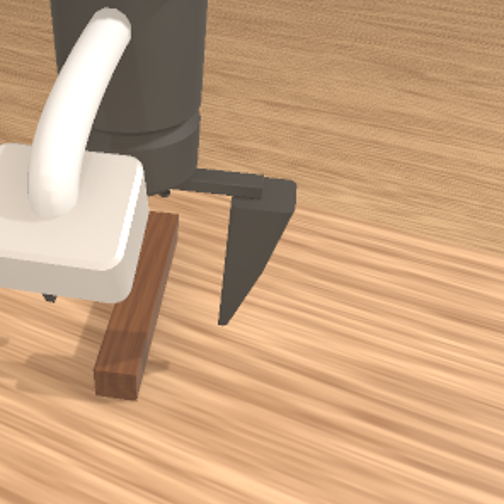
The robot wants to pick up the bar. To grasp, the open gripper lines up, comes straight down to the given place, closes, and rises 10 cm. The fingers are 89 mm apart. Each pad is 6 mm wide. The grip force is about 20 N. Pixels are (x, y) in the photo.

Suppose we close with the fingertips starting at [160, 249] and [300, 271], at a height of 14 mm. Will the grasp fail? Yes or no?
Yes
